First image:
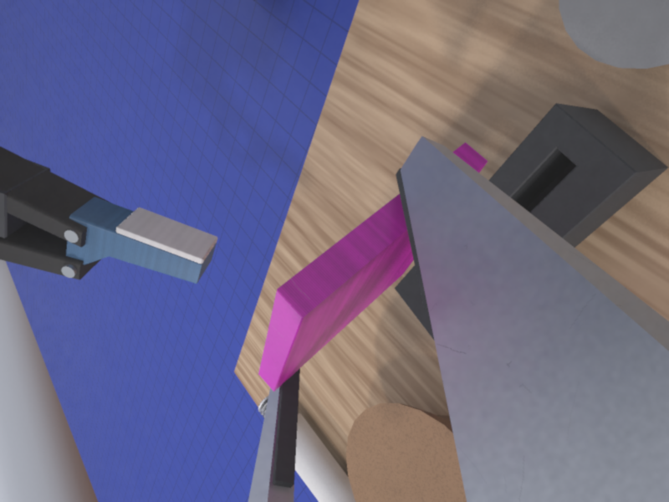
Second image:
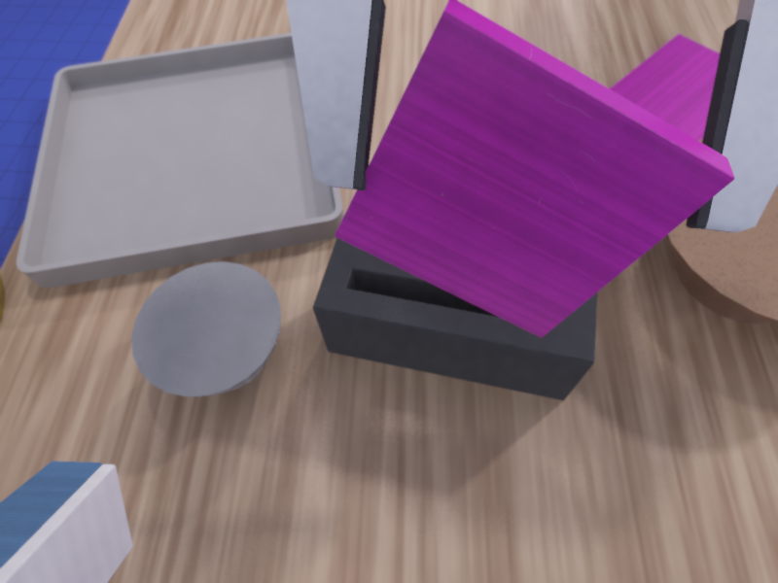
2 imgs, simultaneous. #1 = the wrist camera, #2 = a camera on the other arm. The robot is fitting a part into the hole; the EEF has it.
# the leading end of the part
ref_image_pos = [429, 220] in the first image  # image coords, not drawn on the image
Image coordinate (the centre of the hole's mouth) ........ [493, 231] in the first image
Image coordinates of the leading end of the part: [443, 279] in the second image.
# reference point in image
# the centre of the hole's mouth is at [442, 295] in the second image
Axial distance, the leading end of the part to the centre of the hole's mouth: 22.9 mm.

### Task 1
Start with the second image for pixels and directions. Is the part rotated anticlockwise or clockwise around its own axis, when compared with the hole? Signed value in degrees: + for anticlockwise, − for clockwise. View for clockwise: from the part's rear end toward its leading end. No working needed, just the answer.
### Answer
-3

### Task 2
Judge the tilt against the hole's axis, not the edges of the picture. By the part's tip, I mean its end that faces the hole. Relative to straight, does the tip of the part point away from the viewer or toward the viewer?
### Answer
toward

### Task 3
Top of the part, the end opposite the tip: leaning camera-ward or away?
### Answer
Away

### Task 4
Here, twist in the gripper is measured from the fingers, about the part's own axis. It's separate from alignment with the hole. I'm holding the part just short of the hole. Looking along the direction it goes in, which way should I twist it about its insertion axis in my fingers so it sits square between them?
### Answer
Counterclockwise

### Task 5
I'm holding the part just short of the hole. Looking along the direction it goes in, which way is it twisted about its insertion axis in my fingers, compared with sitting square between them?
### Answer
Clockwise

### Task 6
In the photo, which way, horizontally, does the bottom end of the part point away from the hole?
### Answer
Left

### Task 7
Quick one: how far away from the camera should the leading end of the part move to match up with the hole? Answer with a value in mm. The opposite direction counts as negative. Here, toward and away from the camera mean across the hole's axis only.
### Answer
8.7

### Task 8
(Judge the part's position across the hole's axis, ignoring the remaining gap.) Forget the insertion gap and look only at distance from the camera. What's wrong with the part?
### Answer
Too close to the camera.

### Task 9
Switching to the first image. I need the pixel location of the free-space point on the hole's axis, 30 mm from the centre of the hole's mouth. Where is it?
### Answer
[435, 247]

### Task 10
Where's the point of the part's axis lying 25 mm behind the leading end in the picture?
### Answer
[366, 274]

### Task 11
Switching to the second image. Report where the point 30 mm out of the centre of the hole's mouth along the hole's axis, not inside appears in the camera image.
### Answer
[449, 232]

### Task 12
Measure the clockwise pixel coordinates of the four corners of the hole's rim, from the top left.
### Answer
[352, 268], [543, 303], [540, 324], [346, 287]

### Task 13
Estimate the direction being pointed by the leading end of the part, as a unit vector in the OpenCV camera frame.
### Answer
[-0.39, 0.56, 0.73]

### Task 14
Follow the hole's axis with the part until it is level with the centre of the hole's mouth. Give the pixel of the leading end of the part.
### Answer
[438, 322]

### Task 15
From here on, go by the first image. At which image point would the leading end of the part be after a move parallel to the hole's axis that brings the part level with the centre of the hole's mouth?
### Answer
[473, 211]

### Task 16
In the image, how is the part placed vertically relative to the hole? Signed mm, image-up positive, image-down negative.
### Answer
+7.1 mm

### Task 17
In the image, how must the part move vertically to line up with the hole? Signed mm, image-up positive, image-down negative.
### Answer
-7.1 mm
